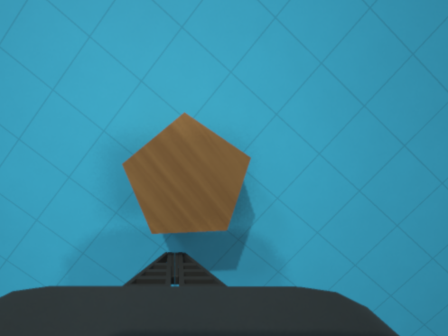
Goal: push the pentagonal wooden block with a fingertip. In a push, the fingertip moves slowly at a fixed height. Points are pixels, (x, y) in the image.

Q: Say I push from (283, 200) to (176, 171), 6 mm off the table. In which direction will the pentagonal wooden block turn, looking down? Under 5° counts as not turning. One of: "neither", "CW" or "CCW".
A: neither
